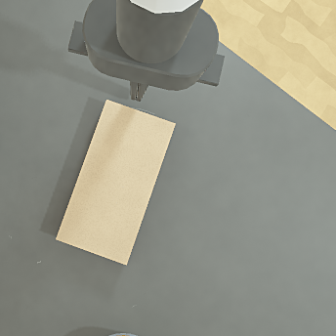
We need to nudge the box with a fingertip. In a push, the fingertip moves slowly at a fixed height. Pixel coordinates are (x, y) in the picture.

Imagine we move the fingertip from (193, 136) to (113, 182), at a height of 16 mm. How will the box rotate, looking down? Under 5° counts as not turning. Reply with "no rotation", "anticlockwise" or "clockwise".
anticlockwise
